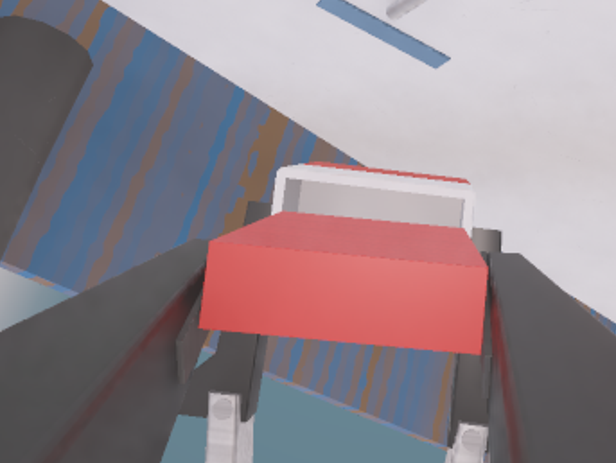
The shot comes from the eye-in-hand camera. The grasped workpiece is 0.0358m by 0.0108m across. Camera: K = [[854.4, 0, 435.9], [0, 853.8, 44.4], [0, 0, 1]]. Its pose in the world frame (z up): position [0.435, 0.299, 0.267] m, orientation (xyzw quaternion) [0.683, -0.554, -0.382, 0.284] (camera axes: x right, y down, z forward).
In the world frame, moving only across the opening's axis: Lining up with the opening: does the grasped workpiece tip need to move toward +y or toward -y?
+y
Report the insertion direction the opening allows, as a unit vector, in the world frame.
[-0.89, 0.00, -0.46]
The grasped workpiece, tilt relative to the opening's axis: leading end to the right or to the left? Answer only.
left
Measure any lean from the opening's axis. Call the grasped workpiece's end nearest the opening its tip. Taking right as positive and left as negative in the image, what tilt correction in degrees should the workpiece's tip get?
2°
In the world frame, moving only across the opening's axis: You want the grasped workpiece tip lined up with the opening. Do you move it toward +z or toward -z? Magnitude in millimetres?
-z, 0.9 mm
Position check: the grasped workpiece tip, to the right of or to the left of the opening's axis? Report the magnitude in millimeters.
right, 2.4 mm
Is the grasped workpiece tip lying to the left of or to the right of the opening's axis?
right
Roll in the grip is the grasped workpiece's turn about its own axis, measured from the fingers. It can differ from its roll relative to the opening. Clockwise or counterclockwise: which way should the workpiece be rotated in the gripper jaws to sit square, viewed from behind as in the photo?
Counterclockwise
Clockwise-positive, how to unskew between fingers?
-3°
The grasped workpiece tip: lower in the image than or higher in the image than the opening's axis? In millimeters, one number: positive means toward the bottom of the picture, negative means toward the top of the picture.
1.6
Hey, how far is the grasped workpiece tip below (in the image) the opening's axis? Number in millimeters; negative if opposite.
1.6
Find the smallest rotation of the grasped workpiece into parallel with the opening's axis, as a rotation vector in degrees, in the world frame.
[-1, -1, 1]
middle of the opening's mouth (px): [370, 224]
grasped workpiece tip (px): [370, 247]
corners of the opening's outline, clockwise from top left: [285, 177], [465, 198], [457, 272], [276, 250]
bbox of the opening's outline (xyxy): [276, 177, 465, 272]
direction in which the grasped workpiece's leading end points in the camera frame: [-0.02, 0.13, 0.99]
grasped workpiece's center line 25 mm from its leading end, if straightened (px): [357, 266]
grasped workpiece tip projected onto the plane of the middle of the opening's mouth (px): [381, 231]
